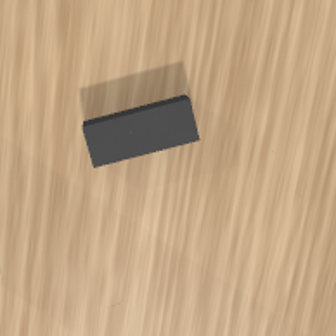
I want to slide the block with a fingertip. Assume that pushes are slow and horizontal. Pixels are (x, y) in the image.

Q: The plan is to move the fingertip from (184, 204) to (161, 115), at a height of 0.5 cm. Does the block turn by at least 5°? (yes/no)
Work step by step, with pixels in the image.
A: In the image, it goes mostly up.
The center of mass is at (140, 130).
The push's line passes right of the center of mass.
Pushing up, right of the center of mass, turns it counterclockwise.
Answer: yes
